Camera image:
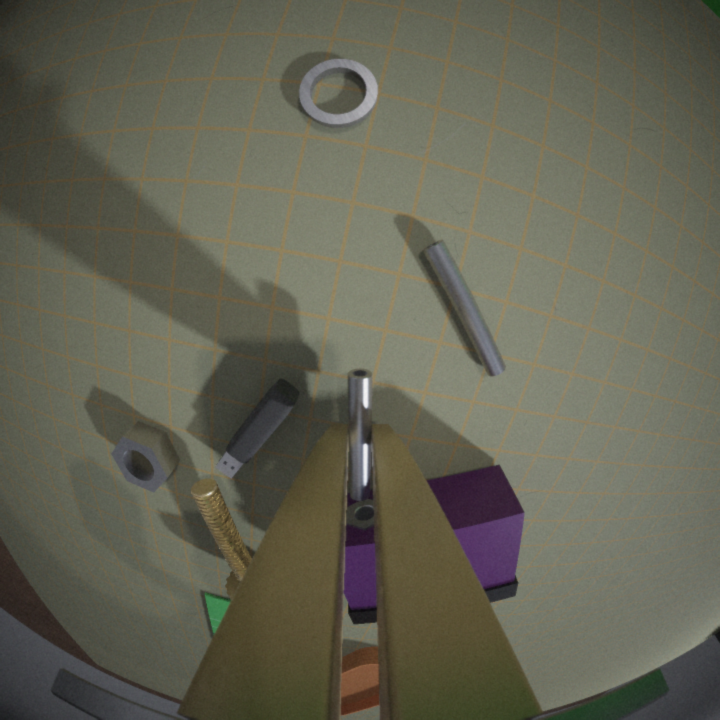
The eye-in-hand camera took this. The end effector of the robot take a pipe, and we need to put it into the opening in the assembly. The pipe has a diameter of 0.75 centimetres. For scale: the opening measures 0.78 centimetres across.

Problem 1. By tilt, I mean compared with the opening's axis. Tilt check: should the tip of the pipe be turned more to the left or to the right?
right

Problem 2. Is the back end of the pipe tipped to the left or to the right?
right

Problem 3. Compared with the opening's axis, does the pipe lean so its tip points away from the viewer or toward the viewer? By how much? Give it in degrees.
5.0 deg away

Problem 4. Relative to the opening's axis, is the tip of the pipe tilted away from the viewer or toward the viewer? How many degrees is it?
5.0 deg away
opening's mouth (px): [364, 512]
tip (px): [360, 493]
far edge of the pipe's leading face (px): [358, 487]
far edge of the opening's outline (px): [363, 506]
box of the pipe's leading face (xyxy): [349, 487, 370, 501]
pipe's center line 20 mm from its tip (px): [360, 452]
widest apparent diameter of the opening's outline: 20 px
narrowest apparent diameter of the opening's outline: 14 px
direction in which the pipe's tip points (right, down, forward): [0.00, 0.92, 0.39]
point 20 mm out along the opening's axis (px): [354, 473]
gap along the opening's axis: 9.5 mm
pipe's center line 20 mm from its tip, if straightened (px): [348, 451]
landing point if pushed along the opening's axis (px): [364, 511]
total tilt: 11.7 deg
